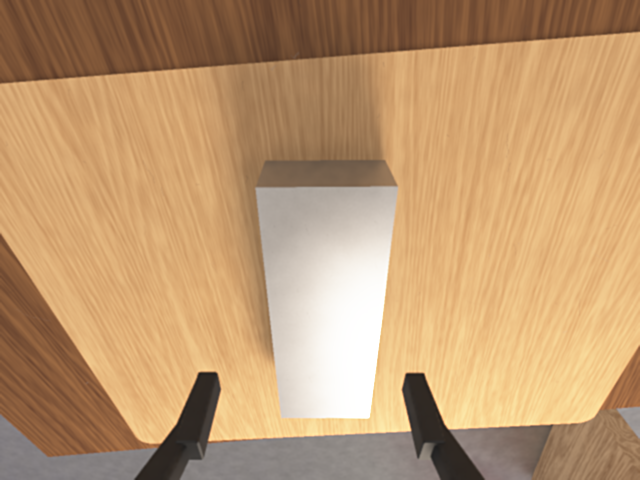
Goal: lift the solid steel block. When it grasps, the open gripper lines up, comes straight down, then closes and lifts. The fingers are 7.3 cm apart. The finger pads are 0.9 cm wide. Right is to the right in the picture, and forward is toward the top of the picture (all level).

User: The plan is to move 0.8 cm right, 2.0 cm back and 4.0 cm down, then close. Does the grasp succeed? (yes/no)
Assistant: no
